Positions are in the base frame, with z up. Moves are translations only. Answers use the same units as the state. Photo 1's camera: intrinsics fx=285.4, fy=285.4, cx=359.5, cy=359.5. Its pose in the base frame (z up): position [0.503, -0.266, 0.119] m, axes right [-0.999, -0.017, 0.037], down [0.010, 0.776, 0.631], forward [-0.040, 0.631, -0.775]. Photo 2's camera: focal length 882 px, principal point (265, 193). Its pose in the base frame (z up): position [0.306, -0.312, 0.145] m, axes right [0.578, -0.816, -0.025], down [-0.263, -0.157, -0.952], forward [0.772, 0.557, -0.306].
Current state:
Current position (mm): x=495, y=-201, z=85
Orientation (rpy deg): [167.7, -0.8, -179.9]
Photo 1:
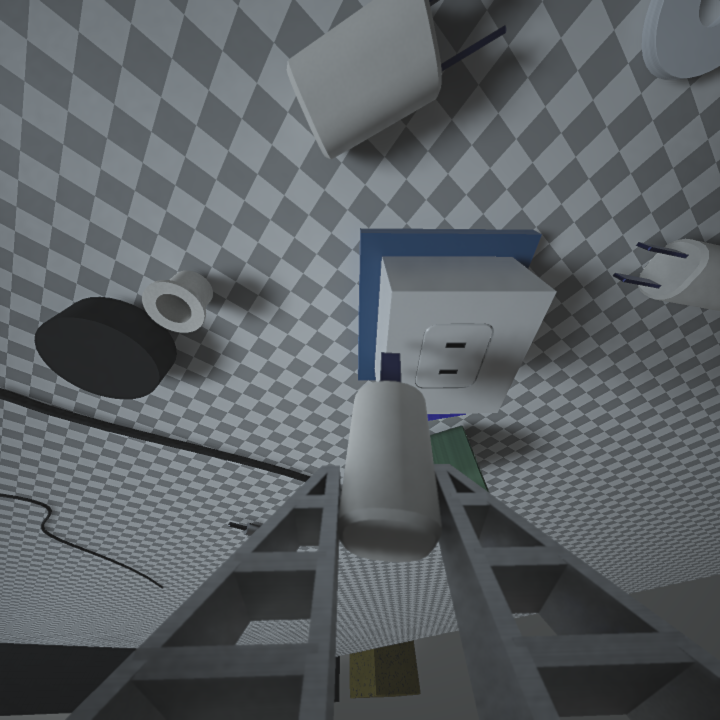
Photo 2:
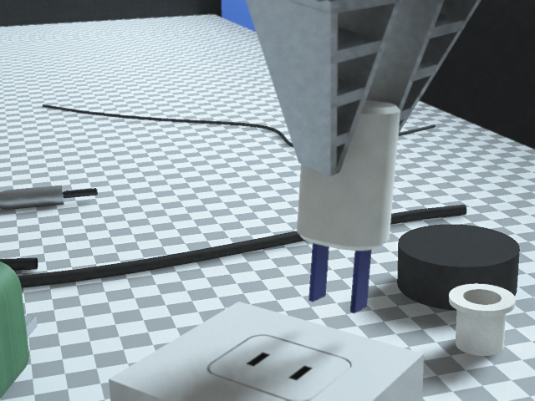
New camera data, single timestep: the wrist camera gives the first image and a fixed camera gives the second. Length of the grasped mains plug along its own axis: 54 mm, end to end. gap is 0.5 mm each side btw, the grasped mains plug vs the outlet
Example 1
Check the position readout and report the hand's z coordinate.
85
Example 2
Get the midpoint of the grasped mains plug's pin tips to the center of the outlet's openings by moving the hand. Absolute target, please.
x=470, y=-199, z=78
